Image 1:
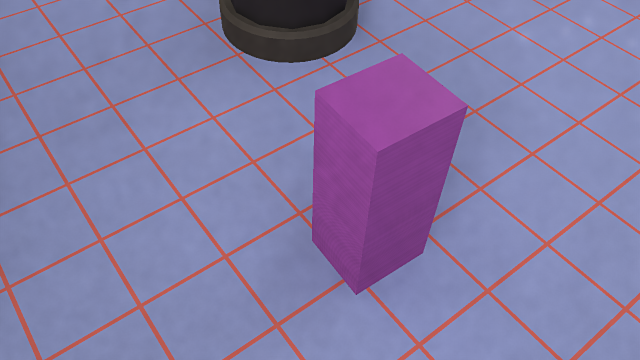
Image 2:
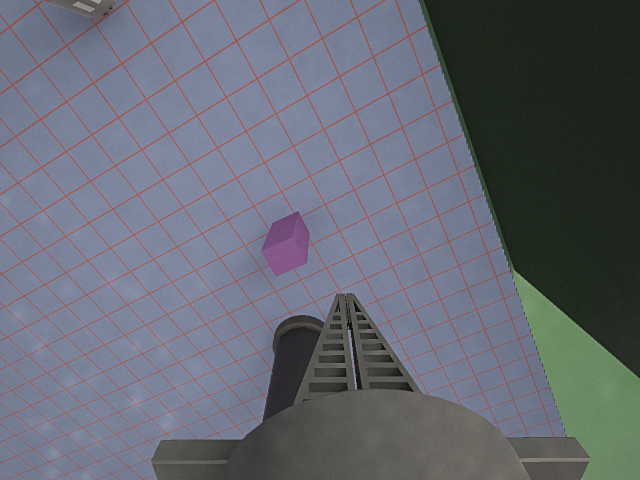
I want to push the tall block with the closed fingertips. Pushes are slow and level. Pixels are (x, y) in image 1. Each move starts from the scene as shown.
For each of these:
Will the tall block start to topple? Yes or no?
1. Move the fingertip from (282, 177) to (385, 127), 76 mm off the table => Yes
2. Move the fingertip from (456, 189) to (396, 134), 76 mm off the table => Yes
